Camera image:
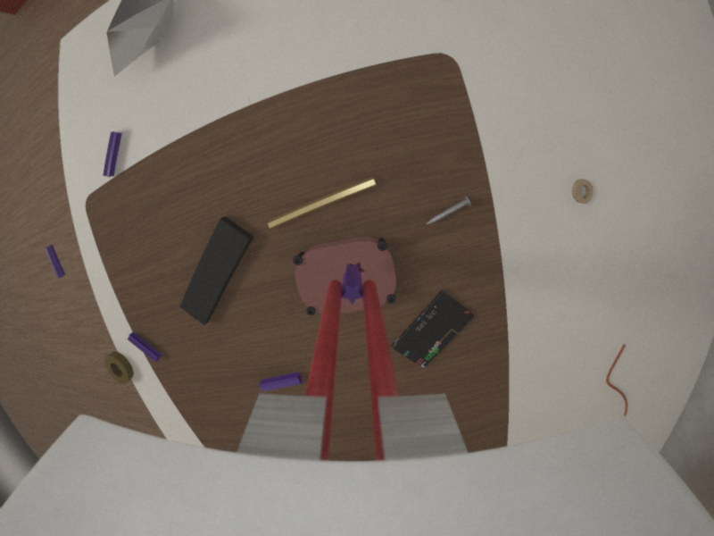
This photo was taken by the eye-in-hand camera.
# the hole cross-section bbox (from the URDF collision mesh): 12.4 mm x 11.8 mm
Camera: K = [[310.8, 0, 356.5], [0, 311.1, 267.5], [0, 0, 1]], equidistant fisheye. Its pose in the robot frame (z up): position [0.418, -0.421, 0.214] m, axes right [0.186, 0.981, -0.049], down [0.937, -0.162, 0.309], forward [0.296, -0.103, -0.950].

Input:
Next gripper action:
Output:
Swing the gripped part's back end 3° to the left and 2° further from the camera, pivoting on its tip. Roll it 11° anticlockwise, as seen from its back end. Move the gripped part 0.002 m to the right and 0.005 m further from the camera. Then guide it straight in.

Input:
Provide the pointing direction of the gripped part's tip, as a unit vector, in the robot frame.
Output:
[0.02, -0.07, -1.00]

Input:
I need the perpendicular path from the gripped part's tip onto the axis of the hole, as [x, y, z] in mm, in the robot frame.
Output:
[5.2, 0.3, 0.0]

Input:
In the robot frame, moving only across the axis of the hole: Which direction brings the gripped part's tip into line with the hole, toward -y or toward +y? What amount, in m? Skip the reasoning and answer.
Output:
0.000 m
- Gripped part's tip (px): (352, 271)
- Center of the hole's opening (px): (356, 269)
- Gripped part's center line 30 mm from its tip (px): (352, 287)
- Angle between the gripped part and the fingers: 0°
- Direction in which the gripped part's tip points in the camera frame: [-0.01, -0.28, 0.96]
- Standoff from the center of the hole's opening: 0.018 m
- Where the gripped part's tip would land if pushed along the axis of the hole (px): (354, 262)
